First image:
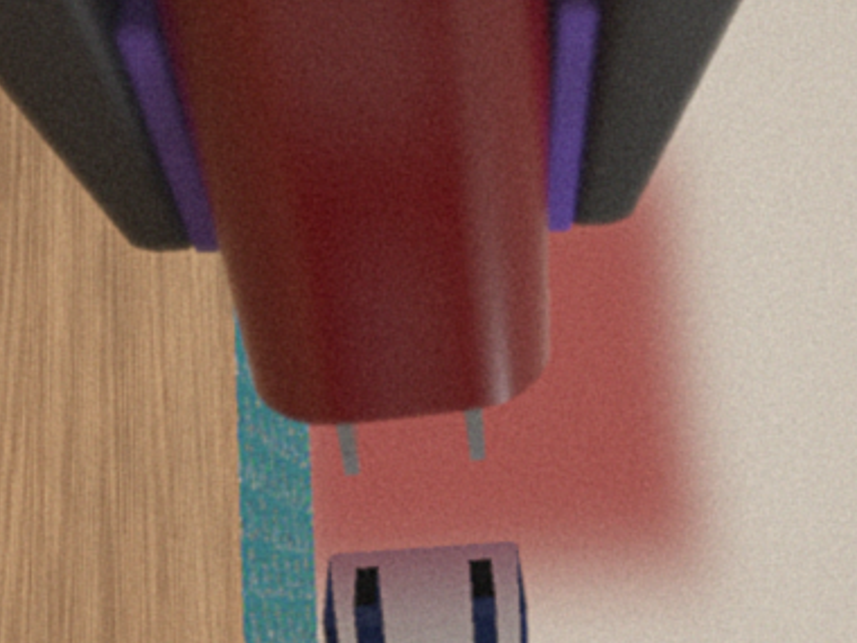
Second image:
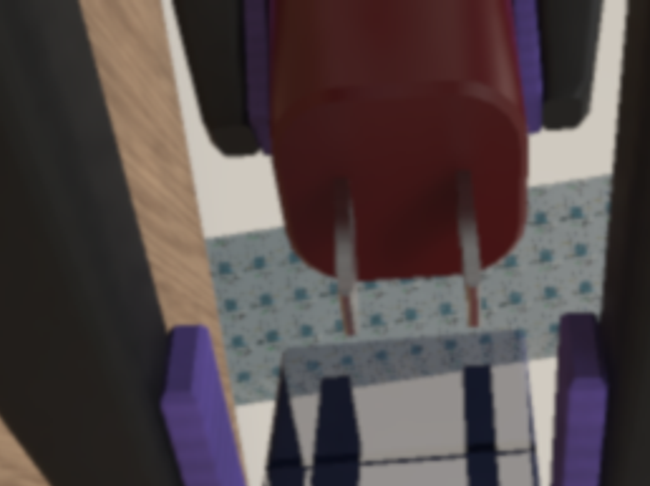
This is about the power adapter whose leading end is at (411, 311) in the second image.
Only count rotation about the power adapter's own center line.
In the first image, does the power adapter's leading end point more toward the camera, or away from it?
away
